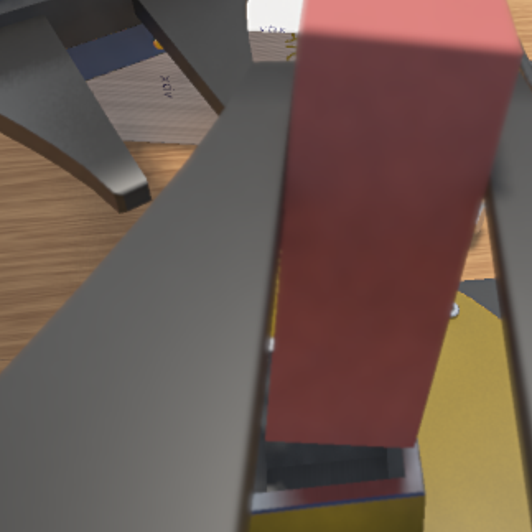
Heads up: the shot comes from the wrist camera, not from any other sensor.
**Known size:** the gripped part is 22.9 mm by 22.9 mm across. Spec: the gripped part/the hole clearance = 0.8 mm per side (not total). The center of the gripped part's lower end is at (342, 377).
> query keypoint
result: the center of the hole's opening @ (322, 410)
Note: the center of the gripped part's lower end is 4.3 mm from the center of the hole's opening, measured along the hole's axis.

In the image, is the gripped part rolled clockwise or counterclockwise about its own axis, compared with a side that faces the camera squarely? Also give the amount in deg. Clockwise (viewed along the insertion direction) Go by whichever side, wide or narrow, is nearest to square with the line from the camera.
Counterclockwise, 7°
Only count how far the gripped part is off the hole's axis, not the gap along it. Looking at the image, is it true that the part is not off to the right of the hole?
No
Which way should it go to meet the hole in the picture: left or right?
Left
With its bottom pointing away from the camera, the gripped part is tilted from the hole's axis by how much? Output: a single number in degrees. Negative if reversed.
1
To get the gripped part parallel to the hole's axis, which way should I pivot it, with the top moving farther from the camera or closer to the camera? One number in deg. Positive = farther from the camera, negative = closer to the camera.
1
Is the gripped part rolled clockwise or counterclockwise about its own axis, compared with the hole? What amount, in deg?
Clockwise, 5°
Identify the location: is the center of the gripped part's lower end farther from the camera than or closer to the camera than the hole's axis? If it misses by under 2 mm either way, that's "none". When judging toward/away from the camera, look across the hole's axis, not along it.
Farther
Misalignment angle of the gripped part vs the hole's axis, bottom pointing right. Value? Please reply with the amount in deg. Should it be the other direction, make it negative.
-7
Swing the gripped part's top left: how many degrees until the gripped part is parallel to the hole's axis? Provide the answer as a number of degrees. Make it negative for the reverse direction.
7
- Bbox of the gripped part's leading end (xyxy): [268, 317, 410, 446]
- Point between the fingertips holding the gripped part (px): (383, 74)
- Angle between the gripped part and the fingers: 95°
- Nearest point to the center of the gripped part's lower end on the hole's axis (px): (321, 394)
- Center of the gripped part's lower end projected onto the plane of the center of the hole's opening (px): (342, 393)
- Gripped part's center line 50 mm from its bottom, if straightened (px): (333, 144)
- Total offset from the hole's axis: 4.4 mm
